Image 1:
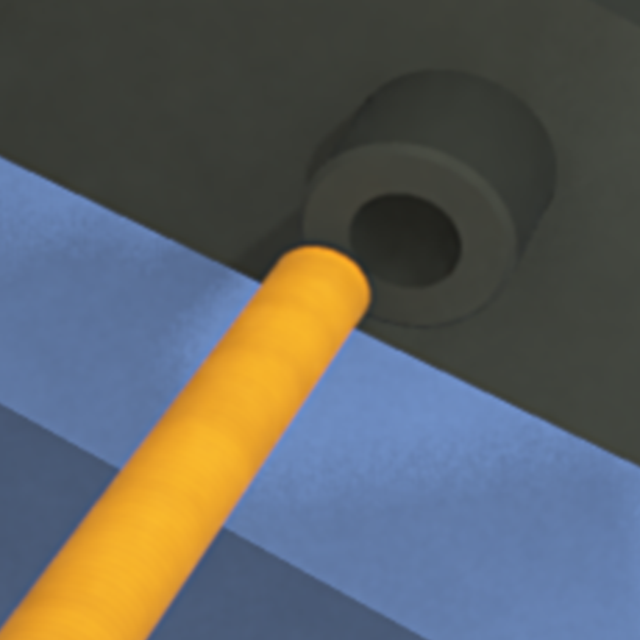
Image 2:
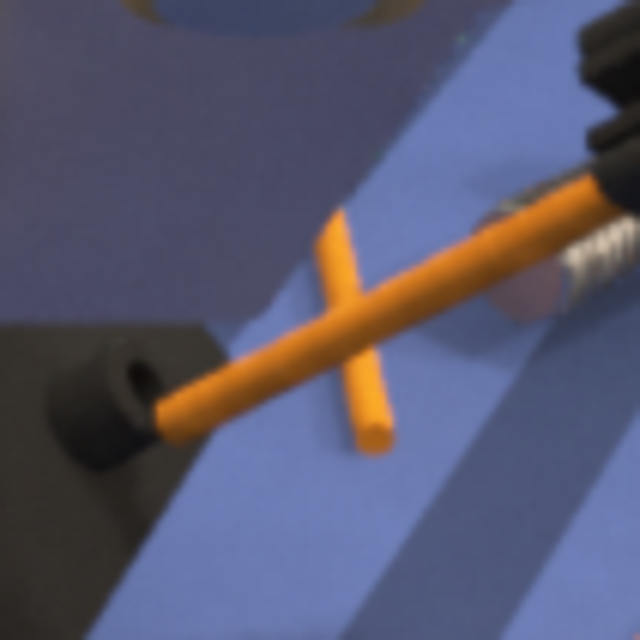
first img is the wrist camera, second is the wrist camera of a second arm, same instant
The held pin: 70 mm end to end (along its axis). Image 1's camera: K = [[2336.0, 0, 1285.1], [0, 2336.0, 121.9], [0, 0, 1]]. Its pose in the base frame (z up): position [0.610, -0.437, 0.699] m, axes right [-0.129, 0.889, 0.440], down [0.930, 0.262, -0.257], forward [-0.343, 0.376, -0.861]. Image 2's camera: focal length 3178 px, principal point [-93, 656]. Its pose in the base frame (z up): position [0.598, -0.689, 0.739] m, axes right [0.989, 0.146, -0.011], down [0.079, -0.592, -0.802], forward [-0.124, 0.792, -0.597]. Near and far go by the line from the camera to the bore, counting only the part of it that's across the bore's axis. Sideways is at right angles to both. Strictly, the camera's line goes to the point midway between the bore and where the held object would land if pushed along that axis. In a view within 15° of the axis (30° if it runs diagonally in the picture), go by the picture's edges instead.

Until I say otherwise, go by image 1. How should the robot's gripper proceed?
Shift the held pin 2.2 mm right and 3.9 mm toward the camera. Then slide it straight in.
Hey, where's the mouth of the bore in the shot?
[405, 241]
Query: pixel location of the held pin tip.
[320, 288]
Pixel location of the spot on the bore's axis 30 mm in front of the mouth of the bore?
[169, 636]
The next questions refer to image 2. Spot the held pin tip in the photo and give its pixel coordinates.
[172, 423]
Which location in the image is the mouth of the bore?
[147, 385]
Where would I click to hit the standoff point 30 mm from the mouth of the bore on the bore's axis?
[392, 243]
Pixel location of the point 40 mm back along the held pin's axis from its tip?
[514, 245]
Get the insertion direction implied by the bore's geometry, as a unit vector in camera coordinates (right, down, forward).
[-0.68, 0.37, 0.63]
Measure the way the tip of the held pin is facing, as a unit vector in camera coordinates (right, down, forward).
[-0.68, 0.34, 0.65]
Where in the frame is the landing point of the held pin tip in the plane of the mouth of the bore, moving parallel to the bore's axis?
[163, 428]
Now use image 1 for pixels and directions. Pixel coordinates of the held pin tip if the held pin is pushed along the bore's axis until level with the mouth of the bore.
[328, 275]
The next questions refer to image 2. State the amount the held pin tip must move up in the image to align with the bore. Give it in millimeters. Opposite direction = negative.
+4.3
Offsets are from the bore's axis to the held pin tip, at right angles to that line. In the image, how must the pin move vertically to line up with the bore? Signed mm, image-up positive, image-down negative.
+4.3 mm
